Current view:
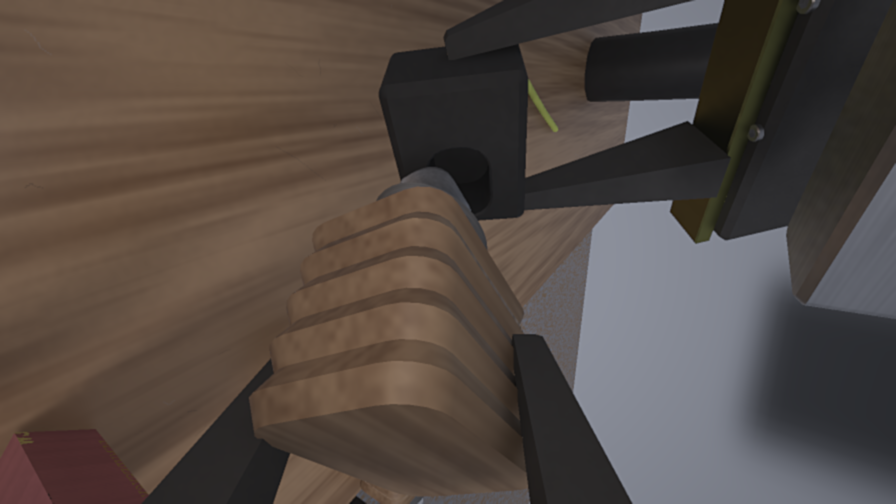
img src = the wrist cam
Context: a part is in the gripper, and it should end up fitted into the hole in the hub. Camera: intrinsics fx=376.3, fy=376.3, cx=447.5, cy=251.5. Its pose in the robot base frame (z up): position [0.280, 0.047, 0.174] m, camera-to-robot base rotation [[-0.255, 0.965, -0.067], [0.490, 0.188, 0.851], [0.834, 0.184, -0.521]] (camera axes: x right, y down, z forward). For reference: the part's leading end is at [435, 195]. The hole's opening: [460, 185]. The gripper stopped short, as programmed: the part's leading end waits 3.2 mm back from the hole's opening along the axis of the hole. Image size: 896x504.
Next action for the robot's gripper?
Turn the part 20° clockwise, as seen from its back end. Shift the part 6.8 mm right and 1.4 mm toward the camera. Then guide it straight in.

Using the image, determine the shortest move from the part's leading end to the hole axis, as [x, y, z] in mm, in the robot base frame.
[-2.3, 2.4, 6.1]

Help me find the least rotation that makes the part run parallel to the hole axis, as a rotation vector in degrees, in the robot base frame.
[0, 0, 0]

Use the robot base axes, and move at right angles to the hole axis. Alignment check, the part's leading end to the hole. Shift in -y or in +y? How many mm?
+y, 2.4 mm

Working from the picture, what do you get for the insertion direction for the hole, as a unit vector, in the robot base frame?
[-0.76, 0.46, -0.47]

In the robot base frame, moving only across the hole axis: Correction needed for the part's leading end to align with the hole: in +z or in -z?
+z

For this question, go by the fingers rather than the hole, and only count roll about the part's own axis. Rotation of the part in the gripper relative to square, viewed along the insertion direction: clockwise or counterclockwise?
Counterclockwise

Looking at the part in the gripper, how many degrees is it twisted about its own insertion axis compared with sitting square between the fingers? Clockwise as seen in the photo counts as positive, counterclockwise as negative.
-25°

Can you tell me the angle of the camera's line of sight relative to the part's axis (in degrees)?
39°

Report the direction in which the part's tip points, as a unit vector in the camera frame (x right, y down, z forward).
[0.03, -0.73, 0.68]

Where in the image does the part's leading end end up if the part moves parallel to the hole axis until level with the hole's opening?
[436, 188]

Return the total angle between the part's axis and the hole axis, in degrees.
0°
